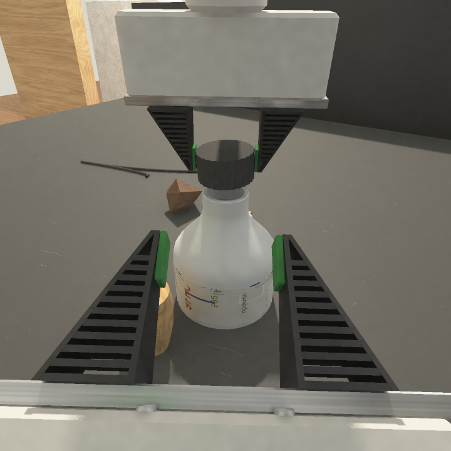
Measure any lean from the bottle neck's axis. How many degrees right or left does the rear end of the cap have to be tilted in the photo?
3° right.

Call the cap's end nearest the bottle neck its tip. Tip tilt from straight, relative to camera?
2° away from the camera.

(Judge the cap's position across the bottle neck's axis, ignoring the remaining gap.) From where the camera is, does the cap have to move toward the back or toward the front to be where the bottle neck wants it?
front

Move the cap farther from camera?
No

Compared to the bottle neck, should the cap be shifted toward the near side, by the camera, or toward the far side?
Toward the near side, 5.0 mm.
